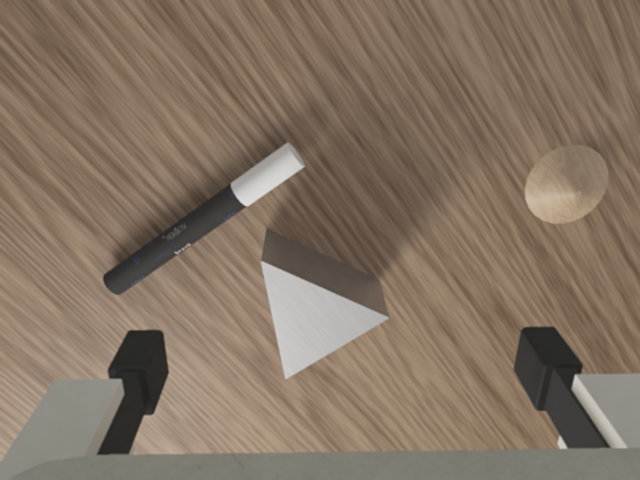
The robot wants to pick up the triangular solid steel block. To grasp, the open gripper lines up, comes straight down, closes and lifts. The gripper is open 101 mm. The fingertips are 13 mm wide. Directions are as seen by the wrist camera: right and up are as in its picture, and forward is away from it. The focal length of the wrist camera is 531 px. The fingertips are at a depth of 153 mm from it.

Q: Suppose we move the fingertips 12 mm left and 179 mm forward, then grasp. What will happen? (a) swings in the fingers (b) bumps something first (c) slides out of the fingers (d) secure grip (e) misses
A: d

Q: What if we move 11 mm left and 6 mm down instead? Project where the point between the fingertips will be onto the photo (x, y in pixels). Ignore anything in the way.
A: (304, 369)

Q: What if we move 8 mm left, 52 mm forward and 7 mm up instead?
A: (315, 304)

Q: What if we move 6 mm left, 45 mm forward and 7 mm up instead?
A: (322, 306)

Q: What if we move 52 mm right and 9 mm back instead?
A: (536, 357)

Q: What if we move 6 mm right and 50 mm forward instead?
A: (352, 323)

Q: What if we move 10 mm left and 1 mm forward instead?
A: (308, 350)
